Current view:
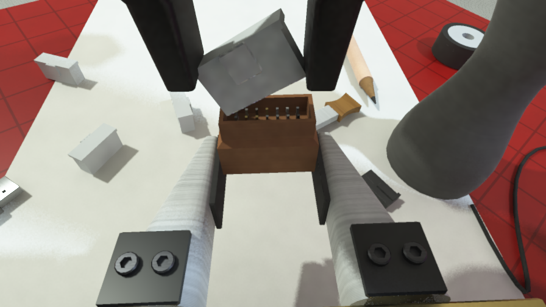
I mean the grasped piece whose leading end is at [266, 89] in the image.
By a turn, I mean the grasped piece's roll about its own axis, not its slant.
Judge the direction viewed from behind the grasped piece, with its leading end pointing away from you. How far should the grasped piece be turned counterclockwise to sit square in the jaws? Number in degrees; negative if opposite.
4
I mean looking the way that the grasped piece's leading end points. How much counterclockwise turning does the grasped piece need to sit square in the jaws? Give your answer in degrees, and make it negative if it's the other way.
4
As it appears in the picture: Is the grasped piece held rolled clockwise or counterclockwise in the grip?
clockwise
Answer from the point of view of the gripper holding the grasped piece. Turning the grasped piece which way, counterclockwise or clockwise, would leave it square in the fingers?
counterclockwise
